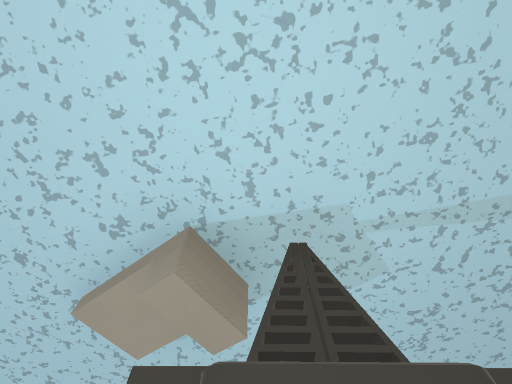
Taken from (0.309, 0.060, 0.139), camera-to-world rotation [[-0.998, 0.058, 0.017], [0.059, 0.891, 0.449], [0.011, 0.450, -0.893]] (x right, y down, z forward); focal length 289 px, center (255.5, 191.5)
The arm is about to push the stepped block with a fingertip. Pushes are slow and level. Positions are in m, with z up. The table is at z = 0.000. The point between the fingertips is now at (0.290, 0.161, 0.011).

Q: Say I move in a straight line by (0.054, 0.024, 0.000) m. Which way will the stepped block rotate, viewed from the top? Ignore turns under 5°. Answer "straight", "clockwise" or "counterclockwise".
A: straight

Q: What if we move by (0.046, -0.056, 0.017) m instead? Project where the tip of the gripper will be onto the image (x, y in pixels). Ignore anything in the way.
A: (192, 170)
